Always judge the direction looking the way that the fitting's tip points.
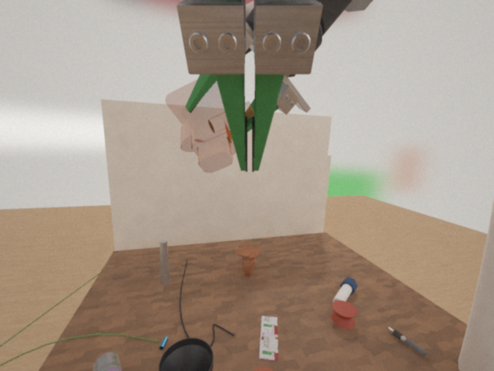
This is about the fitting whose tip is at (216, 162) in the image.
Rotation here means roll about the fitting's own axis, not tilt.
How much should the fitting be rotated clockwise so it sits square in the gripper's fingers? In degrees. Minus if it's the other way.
19.8
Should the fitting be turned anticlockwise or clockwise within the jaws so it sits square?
Clockwise
